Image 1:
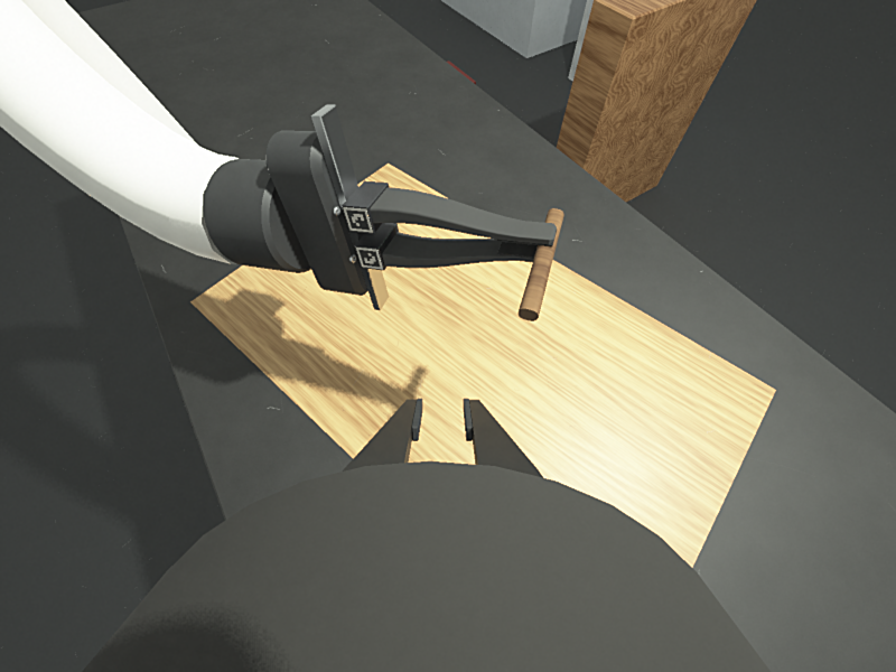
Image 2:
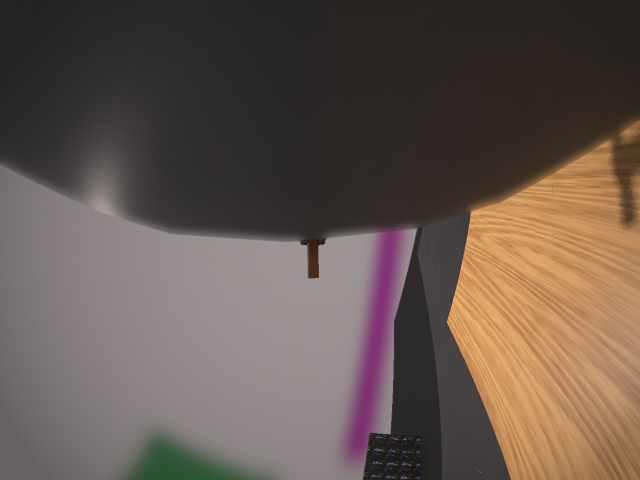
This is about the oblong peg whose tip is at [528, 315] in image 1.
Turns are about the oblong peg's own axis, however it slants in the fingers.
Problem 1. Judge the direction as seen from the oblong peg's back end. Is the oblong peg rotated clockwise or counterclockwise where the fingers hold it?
Counterclockwise
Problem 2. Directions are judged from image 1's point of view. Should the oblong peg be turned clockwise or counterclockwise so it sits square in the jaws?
Counterclockwise
